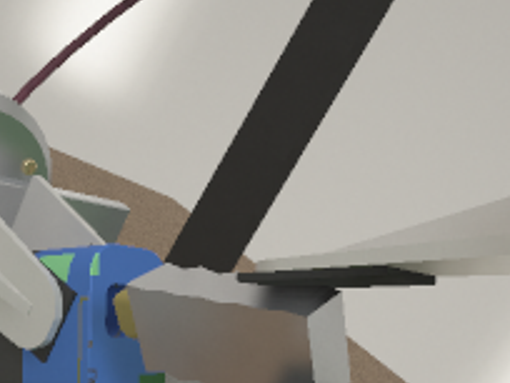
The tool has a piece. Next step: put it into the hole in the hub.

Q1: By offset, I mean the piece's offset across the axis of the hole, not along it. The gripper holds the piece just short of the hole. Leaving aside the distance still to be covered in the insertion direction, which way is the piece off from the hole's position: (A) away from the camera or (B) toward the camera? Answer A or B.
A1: B
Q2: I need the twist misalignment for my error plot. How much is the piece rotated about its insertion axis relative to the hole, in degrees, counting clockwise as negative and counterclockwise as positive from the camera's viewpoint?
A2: 26°
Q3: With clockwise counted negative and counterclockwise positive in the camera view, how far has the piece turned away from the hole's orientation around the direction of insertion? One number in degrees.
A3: +26°
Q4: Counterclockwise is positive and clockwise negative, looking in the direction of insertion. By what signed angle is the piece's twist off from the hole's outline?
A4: +26°
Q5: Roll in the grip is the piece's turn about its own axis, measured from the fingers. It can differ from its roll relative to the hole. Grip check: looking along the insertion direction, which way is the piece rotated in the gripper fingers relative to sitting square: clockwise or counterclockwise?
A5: Counterclockwise
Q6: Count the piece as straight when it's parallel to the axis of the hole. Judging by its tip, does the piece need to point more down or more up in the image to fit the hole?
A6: down
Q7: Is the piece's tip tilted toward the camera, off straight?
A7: No.
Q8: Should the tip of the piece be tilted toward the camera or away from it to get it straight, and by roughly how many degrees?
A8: Toward the camera, 2°
